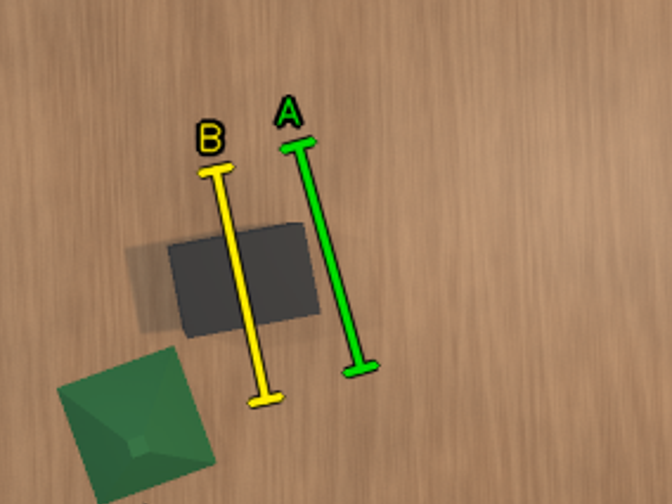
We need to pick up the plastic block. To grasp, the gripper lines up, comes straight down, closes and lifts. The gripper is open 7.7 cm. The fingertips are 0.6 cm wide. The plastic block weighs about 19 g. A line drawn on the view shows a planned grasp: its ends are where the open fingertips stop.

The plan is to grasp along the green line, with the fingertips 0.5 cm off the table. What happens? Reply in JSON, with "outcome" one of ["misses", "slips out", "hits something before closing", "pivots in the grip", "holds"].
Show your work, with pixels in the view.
Open fingertips: [298, 145] and [360, 369]
Way in: clear.
Between the pads: nothing. They close 0.5 cm to the side of it.
Answer: {"outcome": "misses"}
